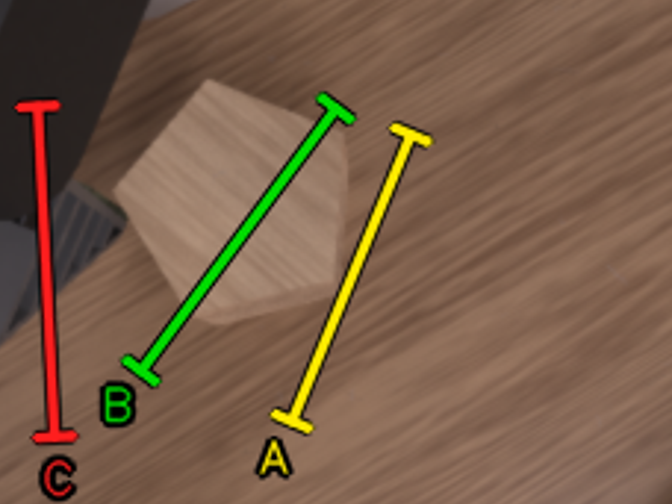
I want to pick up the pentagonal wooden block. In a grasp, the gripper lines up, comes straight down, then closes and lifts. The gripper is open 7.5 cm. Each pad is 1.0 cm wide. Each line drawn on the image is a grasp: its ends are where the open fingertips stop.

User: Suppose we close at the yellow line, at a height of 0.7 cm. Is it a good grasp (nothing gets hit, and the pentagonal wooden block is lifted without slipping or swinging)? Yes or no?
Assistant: No
